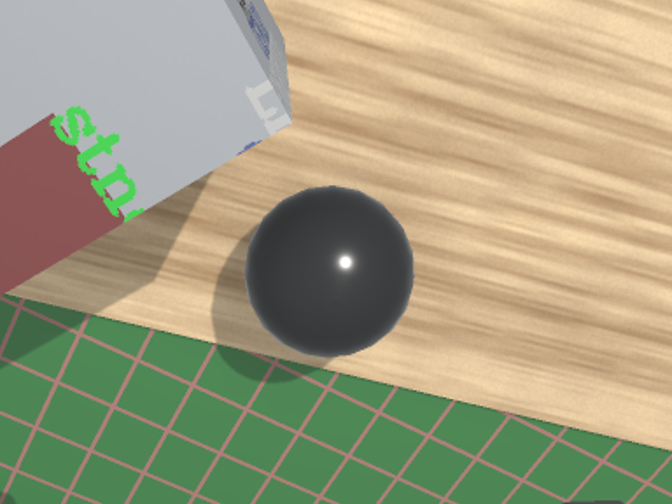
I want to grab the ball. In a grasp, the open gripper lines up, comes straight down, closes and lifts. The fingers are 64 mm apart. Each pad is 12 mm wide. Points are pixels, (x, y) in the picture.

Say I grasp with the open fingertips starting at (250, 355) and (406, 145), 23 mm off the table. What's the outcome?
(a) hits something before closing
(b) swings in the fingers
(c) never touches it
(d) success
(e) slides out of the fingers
d
